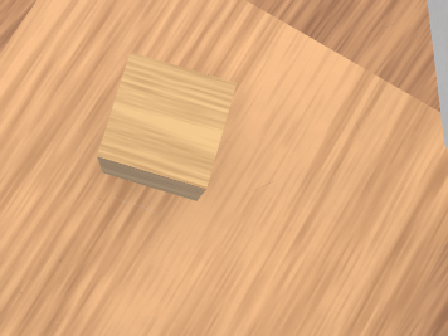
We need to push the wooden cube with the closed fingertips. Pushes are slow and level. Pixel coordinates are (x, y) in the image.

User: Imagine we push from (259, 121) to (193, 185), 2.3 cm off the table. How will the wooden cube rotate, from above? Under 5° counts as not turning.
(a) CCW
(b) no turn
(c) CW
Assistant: c
